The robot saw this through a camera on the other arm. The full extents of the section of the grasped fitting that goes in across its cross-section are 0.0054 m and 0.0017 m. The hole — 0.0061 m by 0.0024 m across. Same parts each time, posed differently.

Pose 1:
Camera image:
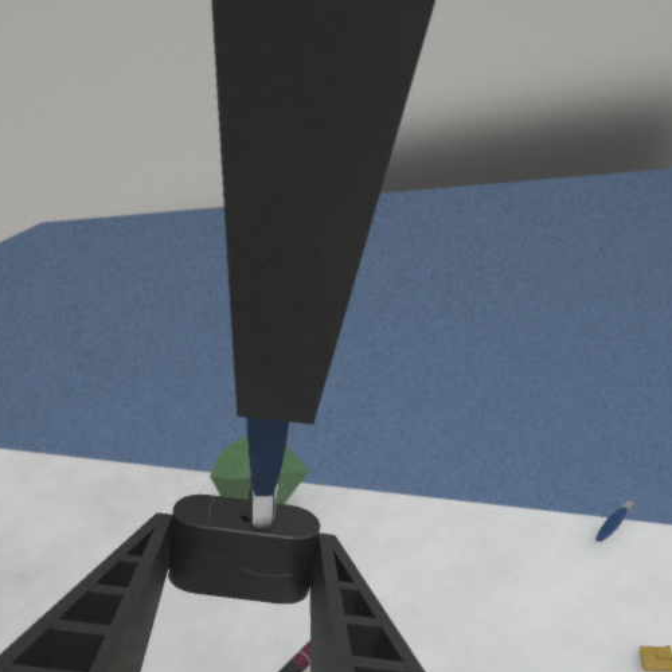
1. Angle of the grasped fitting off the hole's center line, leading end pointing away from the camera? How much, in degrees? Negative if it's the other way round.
+15
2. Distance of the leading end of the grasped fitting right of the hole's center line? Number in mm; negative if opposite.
+1.5
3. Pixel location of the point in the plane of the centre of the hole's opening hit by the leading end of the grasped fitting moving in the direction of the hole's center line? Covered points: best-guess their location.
(261, 528)

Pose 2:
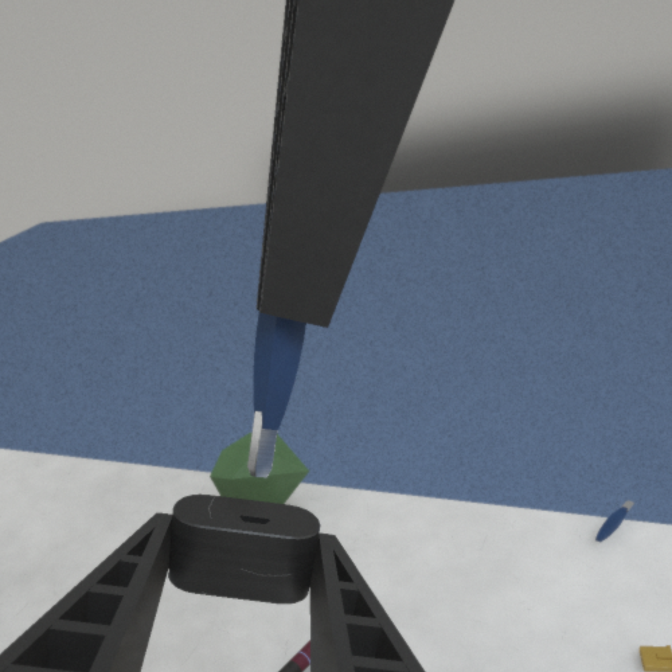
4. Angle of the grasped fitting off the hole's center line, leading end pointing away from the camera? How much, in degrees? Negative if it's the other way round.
-19
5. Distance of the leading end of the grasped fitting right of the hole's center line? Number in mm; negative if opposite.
-0.1
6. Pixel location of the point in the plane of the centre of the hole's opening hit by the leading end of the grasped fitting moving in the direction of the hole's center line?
(253, 525)

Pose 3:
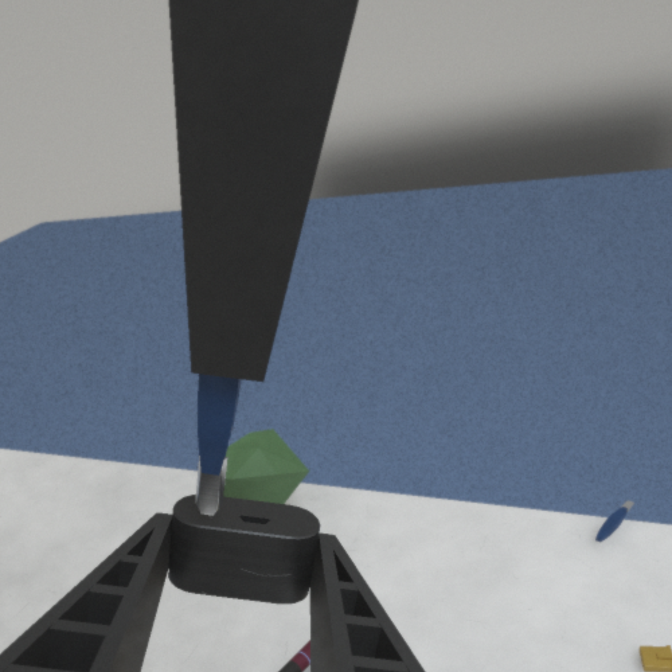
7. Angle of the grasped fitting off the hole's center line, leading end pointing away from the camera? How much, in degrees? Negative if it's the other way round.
0
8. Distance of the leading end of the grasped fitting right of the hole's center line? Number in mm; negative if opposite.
-9.4
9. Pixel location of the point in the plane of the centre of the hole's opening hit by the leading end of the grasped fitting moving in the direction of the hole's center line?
(206, 522)
